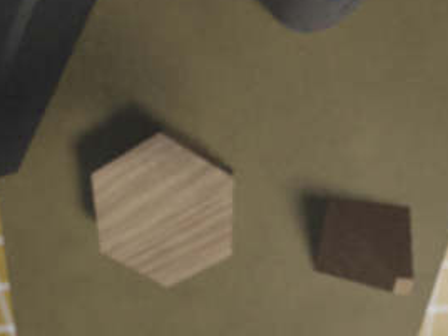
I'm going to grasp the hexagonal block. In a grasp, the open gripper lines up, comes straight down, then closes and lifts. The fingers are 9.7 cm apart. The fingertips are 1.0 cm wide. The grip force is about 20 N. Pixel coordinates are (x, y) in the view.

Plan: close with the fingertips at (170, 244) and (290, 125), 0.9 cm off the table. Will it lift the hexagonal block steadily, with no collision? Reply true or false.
false
